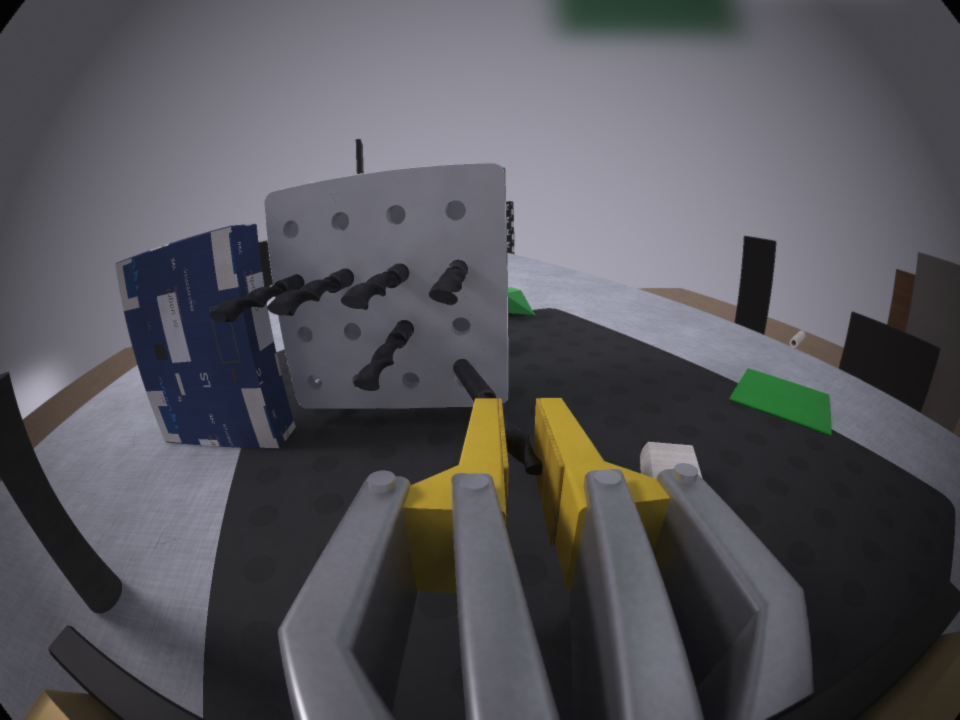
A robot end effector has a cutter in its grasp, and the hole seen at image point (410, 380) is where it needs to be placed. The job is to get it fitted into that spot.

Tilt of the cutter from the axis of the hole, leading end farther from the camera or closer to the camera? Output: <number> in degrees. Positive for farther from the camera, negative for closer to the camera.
7

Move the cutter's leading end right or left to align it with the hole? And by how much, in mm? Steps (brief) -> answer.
Leading end at [461, 366], hole at [410, 380]
Gap along the axis ≈ 4.1 mm
Pushed straight in, it lands at [461, 363]
Its miss has a component of 44.0 px right
Scale that way ≈ 2.31 px/mm
Offset = 44.0 / 2.31 = 19.0 mm
Answer: Left, 19.0 mm

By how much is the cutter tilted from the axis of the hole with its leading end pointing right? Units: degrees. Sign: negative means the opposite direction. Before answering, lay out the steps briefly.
Leading end at [461, 366]
50 mm back along its center line: [504, 424]
If it were straight, that would be at [451, 431]
The difference has a component of 48.2 px right
At about 3.35 px/mm, that's 48.2 / 3.35 = 14.4 mm
Its rear end leans asin(14.4 / 50) = 17° that way, so its leading end points left
Answer: -17

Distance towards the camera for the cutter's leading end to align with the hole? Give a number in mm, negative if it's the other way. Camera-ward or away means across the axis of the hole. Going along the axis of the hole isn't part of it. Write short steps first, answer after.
Leading end at [461, 366], hole at [410, 380]
Gap along the axis ≈ 4.1 mm
Pushed straight in, it lands at [461, 363]
Its miss has a component of 32.0 px closer to the camera
Scale that way ≈ 2.11 px/mm
Offset = 32.0 / 2.11 = 15.2 mm
Answer: -15.2
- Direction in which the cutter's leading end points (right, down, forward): [-0.31, -0.35, 0.89]
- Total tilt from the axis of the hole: 18°
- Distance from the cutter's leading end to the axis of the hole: 24.4 mm
